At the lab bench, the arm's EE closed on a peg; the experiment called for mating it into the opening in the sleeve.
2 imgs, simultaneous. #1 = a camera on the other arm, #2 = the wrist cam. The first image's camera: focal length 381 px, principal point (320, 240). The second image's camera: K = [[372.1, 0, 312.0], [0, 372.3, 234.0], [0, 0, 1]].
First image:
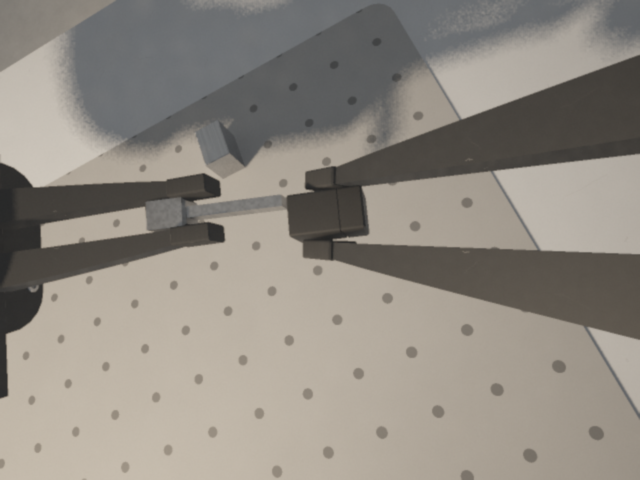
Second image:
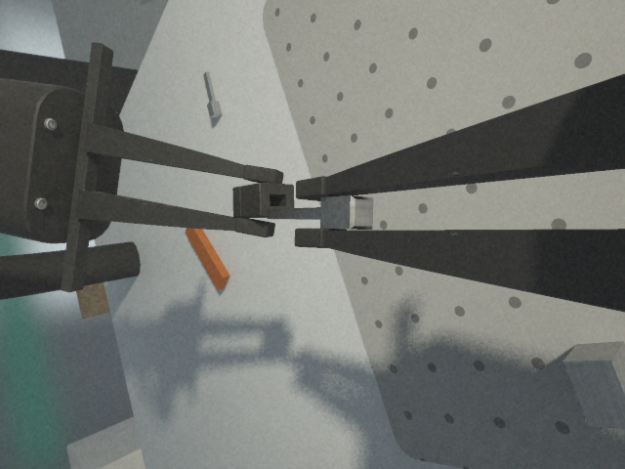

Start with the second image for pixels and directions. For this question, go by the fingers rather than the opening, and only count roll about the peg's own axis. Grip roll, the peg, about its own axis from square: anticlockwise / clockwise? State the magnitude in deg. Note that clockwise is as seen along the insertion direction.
anticlockwise, 1 degree

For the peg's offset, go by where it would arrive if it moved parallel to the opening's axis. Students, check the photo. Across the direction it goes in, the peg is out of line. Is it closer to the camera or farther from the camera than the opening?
Closer

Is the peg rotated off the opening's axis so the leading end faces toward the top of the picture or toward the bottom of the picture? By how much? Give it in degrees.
up, 1 degree
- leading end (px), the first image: (284, 202)
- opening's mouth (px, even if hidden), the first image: (294, 220)
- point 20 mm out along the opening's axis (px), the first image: (238, 227)
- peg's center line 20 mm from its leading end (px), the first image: (228, 209)
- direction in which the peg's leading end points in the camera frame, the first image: [0.98, -0.10, -0.19]
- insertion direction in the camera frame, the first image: [0.98, -0.12, -0.19]
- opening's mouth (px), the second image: (278, 200)
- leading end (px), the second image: (274, 214)
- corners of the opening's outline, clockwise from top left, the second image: (269, 193), (286, 194), (286, 206), (269, 205)
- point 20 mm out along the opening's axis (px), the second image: (308, 197)
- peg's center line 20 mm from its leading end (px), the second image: (305, 213)
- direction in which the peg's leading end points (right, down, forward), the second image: [-0.63, -0.03, 0.78]
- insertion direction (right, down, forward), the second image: [-0.63, -0.02, 0.78]
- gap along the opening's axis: 2.0 mm
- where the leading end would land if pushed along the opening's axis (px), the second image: (271, 214)
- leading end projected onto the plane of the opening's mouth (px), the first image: (290, 201)
